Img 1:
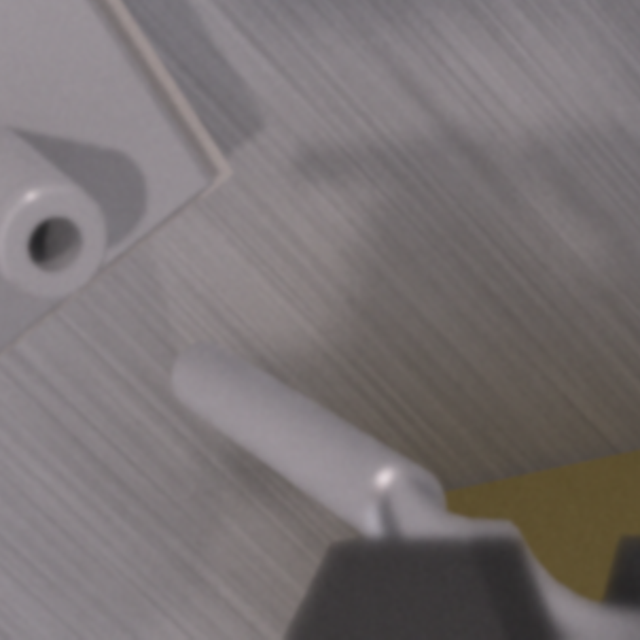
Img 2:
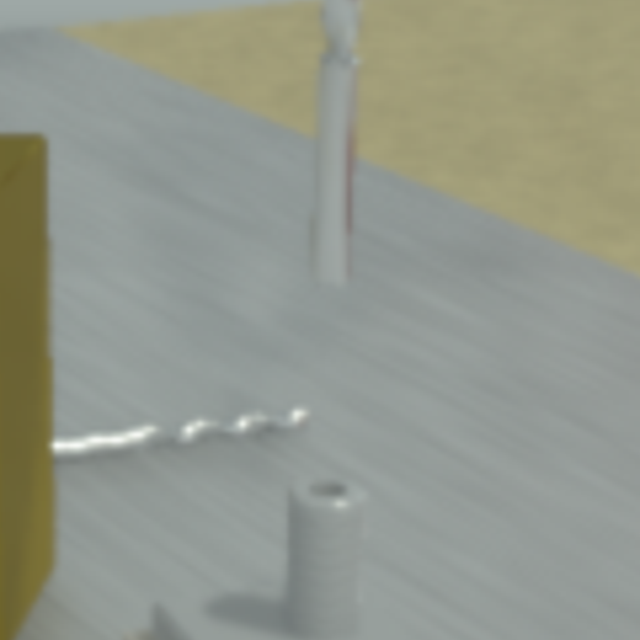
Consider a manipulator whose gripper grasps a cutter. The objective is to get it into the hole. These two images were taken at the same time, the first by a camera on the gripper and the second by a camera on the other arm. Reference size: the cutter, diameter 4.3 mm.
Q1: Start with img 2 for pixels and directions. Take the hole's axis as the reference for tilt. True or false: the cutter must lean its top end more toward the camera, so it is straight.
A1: False

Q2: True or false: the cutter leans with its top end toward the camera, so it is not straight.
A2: True

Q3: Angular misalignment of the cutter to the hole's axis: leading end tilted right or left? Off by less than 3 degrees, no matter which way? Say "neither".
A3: neither
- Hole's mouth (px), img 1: [55, 244]
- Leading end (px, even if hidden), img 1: [201, 374]
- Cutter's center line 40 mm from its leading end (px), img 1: [569, 618]
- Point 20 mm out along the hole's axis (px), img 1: [159, 344]
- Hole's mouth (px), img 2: [327, 489]
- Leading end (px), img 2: [329, 280]
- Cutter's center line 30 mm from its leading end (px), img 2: [340, 23]
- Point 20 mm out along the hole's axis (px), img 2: [332, 327]
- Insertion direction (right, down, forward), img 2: [-0.01, 0.87, 0.50]
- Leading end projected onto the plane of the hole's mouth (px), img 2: [322, 489]
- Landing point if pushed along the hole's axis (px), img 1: [60, 241]

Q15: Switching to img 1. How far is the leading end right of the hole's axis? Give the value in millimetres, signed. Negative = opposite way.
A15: 0.5
